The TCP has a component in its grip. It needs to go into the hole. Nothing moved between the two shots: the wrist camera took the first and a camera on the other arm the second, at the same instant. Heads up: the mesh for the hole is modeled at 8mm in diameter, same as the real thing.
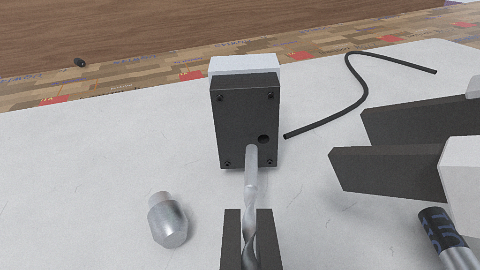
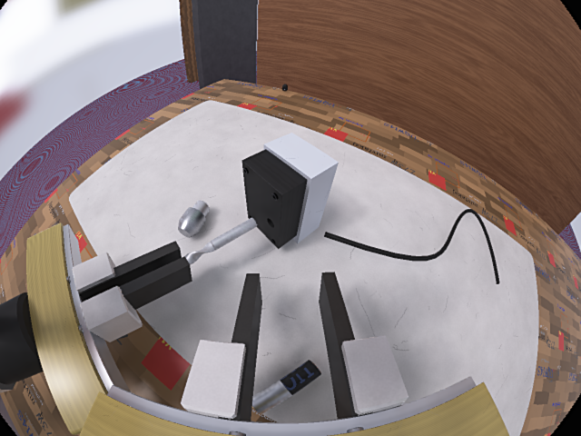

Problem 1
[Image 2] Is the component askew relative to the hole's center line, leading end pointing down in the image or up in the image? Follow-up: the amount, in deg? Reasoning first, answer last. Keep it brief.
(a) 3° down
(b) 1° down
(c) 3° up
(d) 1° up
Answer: Leading end at (254, 221)
50 mm back along its center line: (194, 256)
If it were straight, that would be at (196, 259)
The difference has a component of 4.1 px up in the image
At about 1.49 px/mm, that's 4.1 / 1.49 = 2.8 mm
Its rear end leans asin(2.8 / 50) = 3° that way, so its leading end points down in the image
Answer: a
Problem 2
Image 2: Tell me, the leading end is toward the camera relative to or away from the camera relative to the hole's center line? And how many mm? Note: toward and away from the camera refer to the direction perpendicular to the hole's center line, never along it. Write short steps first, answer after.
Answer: Image 2: leading end at (254, 221), hole at (270, 222)
Image 1: leading end at (251, 147), hole at (263, 139)
Let g be the gap along the axis, d the offset away from image 2's camera, and s the offset downward in image 2
s ≈ -7.0 mm
In image 2 it looks 9.1 mm out along the axis: 0.93 g + 0.38 d + 0.01 s = 9.1
In image 1 it looks -8.2 mm across the axis (right is positive): -0.58 d + 0.81 s = -8.2
Solving: g = 8.1 mm, d = 4.4 mm
Answer: Away, 4.4 mm
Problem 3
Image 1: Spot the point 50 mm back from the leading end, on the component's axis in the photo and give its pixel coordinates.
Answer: (250, 213)
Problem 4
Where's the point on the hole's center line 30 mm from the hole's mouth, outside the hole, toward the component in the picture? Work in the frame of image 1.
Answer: (267, 171)
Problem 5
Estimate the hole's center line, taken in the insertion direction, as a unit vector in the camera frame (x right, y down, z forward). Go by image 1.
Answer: [-0.01, -0.60, 0.80]
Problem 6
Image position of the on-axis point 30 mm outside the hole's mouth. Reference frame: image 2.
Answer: (236, 245)
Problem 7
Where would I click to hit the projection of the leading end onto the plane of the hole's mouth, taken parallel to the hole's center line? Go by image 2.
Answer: (263, 216)
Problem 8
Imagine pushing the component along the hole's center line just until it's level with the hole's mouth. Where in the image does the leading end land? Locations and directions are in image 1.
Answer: (251, 140)
